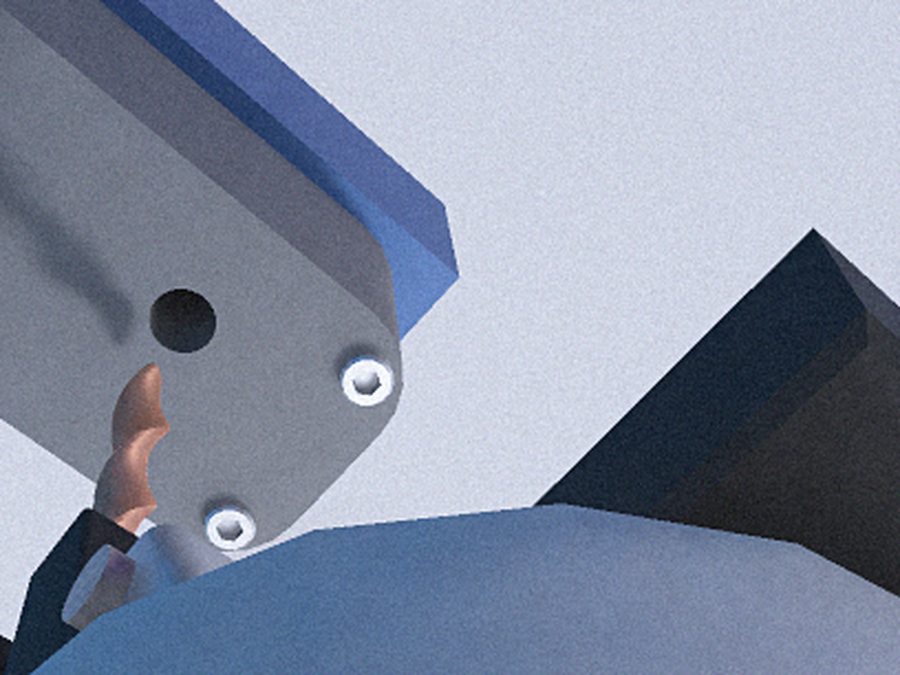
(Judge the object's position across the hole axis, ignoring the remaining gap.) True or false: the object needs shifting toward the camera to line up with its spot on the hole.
True
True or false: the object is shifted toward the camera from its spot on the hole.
False
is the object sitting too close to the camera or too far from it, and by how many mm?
too far from the camera, 4.5 mm
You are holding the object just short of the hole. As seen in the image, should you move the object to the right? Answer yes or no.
Yes
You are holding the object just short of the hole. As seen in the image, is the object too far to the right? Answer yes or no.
No
